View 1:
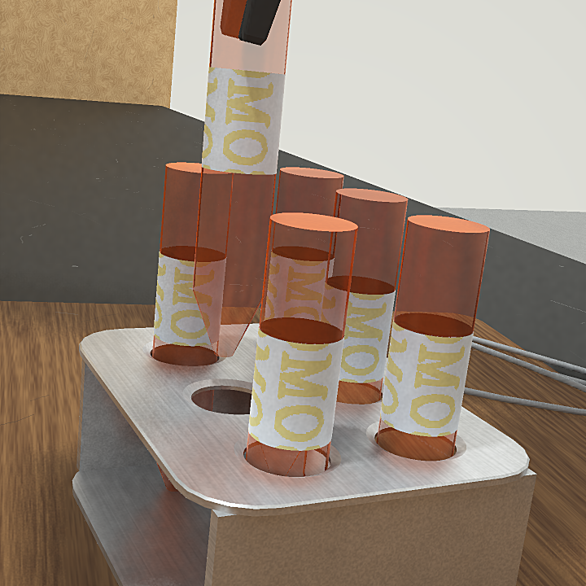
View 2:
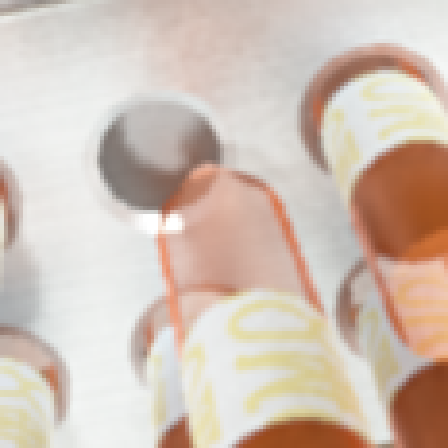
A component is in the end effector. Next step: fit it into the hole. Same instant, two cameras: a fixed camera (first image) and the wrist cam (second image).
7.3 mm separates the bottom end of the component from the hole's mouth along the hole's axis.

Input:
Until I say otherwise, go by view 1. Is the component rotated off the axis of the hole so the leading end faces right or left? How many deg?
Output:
0 degrees

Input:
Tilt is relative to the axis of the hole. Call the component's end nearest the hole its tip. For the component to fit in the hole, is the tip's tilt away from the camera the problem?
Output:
No

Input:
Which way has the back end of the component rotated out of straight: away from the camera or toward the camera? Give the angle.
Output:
Away from the camera, 2°

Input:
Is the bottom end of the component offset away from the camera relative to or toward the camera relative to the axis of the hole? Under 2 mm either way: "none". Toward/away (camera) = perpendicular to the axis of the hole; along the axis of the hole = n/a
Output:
away

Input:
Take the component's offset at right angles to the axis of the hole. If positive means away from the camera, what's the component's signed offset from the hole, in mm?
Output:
+5.3 mm

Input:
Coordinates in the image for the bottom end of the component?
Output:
[223, 354]

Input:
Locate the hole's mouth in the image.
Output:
[230, 395]

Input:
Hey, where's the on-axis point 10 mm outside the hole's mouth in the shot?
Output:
[234, 351]

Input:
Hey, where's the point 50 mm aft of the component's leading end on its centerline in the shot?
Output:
[243, 120]

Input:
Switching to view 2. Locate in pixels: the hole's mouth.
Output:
[160, 161]

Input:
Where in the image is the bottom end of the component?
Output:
[207, 178]

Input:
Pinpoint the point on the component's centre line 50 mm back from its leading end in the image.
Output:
[276, 423]

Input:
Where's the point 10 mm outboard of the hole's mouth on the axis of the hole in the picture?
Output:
[164, 197]

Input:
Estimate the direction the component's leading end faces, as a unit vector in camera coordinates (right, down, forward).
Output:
[-0.08, -0.31, 0.95]

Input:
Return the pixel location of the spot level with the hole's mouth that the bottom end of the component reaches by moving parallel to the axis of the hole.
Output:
[203, 153]

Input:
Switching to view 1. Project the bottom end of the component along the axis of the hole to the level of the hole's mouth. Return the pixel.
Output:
[220, 386]
